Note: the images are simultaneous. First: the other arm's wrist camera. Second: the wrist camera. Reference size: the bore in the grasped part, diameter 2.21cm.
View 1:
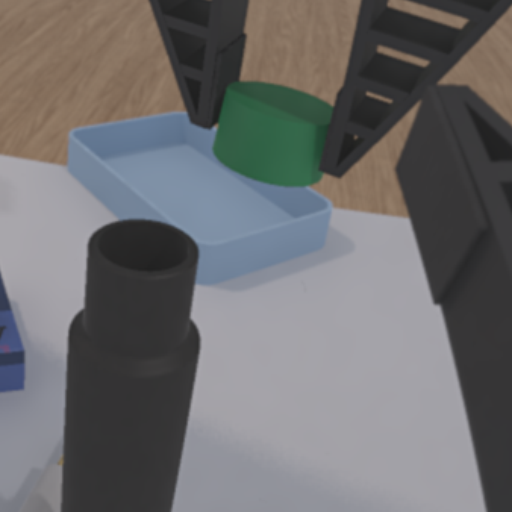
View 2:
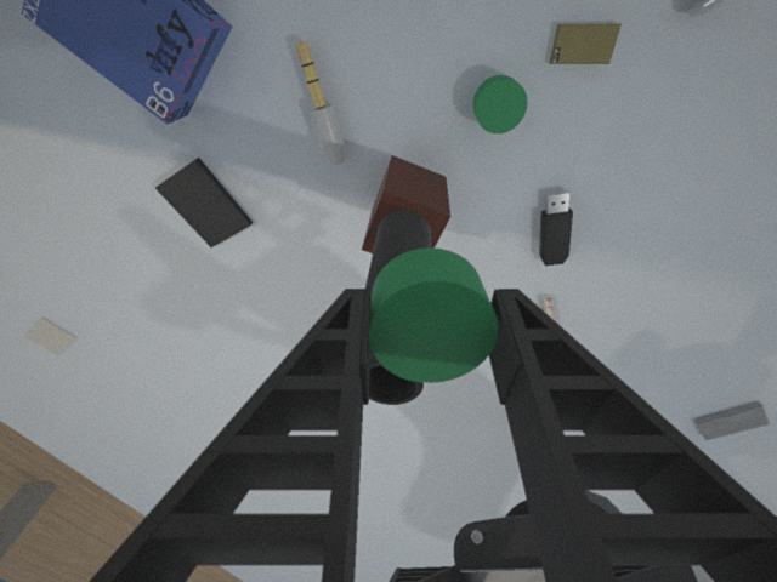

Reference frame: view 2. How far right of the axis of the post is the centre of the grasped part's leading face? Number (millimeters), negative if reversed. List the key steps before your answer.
Leading end at (426, 297), post at (389, 384)
Gap along the axis ≈ 5.5 mm
Pushed straight on, it lands at (426, 283)
Its miss has a component of 31.0 px right
Scale that way ≈ 3.71 px/mm
Offset = 31.0 / 3.71 = 8.4 mm
So: 8.4
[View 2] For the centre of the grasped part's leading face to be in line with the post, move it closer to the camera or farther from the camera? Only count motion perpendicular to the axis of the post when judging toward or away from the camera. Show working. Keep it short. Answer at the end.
View 2: leading end at (426, 297), post at (389, 384)
View 1: leading end at (267, 161), post at (143, 245)
Let g be the gap along the axis, d the offset away from view 2's camera, and s the offset to the right in view 2
s ≈ 8.3 mm
In view 2 it looks -20.0 mm out along the axis: 0.78 g + 0.63 d - 0.03 s = -20.0
In view 1 it looks 20.5 mm out along the axis: 0.85 g - 0.47 d - 0.25 s = 20.5
Solving: g = 5.5 mm, d = -38.1 mm
So: Farther
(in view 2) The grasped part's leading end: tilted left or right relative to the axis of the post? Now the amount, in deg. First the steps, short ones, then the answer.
Leading end at (426, 297)
10 mm back along its center line: (431, 323)
If it were straight, that would be at (426, 327)
The difference has a component of 3.9 px right
At about 4.9 px/mm, that's 3.9 / 4.9 = 0.8 mm
Its back end leans asin(0.8 / 10) = 5° that way, so its leading end points left
So: Left, 5 deg
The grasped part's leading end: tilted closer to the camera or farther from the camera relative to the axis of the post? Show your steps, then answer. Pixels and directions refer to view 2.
Leading end at (426, 297)
10 mm back along its center line: (431, 323)
If it were straight, that would be at (426, 327)
The difference has a component of 3.4 px closer to the camera
At about 3.64 px/mm, that's 3.4 / 3.64 = 0.9 mm
Its back end leans asin(0.9 / 10) = 5° that way, so its leading end points farther from the camera
So: Farther
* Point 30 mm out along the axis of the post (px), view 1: (157, 95)
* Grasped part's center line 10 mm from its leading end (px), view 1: (279, 119)
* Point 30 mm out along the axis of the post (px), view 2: (379, 485)
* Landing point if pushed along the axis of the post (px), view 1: (264, 184)
